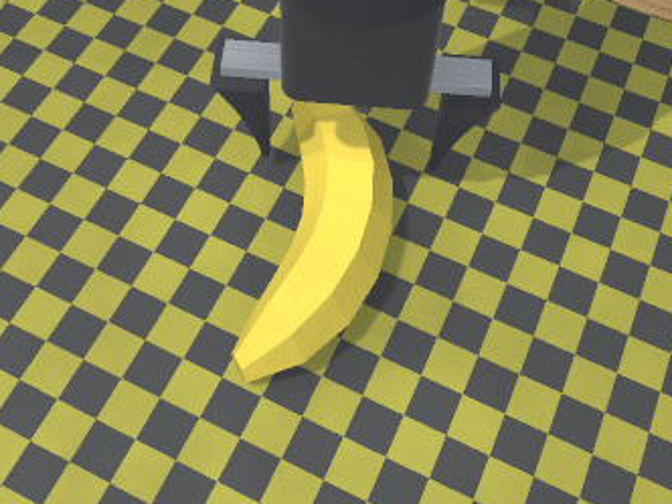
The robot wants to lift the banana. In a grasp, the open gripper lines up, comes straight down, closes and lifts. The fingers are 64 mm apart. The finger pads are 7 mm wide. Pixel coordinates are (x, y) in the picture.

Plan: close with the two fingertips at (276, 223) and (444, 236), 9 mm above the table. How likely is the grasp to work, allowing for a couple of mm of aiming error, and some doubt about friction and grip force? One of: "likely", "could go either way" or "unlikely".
likely
